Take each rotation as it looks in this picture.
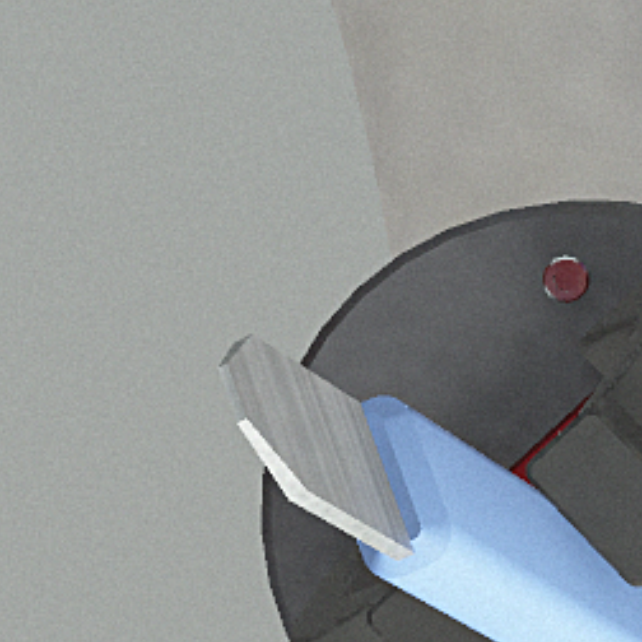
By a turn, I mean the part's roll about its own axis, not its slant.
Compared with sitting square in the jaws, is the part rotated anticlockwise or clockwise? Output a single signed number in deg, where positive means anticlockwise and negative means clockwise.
-20
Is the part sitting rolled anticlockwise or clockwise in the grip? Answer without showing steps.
Clockwise
